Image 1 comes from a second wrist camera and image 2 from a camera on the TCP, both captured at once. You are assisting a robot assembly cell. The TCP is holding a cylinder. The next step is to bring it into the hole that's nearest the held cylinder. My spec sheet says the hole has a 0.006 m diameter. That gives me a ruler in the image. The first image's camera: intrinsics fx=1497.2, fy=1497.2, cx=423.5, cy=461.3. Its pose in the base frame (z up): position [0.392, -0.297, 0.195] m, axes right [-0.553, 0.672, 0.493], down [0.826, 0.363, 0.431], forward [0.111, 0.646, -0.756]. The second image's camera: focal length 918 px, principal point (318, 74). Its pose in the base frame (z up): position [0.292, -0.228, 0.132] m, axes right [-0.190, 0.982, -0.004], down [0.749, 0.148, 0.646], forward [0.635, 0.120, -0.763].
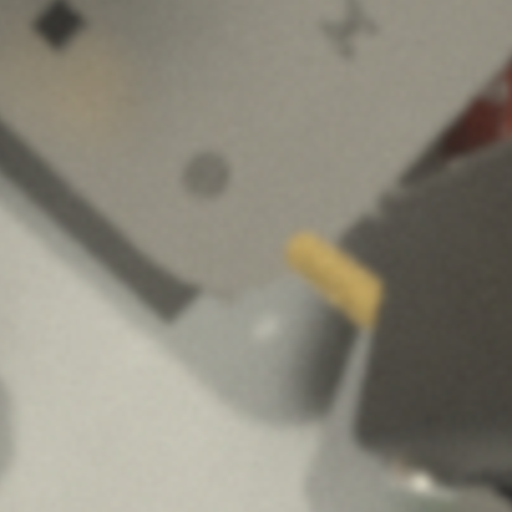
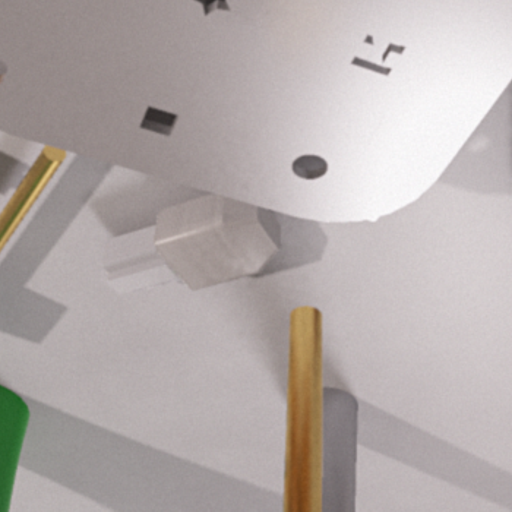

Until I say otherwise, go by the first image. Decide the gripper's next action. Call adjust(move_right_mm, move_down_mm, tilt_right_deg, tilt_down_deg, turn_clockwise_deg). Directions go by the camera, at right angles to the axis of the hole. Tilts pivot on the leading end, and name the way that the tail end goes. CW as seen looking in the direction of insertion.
adjust(0.3, -0.2, 0, 0, 0)
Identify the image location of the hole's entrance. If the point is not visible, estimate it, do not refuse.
(206, 175)
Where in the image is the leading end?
(304, 252)
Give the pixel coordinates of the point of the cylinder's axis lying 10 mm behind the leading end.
(346, 284)
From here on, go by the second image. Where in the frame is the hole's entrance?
(310, 167)
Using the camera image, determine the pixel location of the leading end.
(306, 315)
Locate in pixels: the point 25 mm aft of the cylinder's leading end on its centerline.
(302, 495)
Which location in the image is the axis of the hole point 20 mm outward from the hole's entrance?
(308, 266)
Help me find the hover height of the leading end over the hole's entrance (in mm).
28.2 mm
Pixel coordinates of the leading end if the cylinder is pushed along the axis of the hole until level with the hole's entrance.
(308, 168)
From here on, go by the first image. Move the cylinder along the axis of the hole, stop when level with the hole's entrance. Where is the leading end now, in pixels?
(204, 177)
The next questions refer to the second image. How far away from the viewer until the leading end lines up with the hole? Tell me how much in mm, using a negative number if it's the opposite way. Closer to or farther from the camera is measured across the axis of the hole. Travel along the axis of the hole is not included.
-0.3
